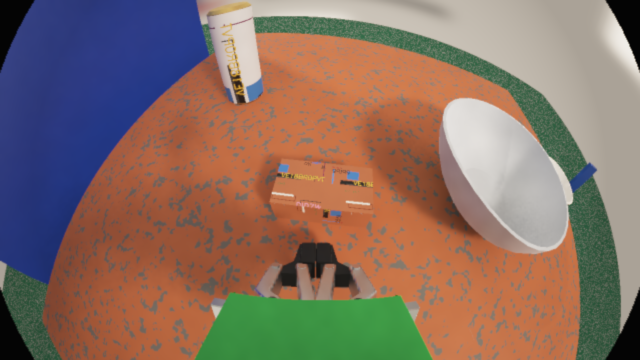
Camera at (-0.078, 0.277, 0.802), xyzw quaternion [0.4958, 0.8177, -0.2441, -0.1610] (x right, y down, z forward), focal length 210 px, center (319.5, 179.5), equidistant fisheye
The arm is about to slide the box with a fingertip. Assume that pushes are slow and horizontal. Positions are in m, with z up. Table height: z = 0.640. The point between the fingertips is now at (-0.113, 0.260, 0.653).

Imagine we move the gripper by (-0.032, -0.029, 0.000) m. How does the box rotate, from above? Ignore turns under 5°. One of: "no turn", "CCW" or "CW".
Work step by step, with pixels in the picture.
The push goes from (316, 250) to (302, 198).
In the picture, it goes mostly up.
The center of mass is at (323, 193).
The push's line passes left of the center of mass.
Pushing up, left of the center of mass, turns it clockwise.
Answer: CW
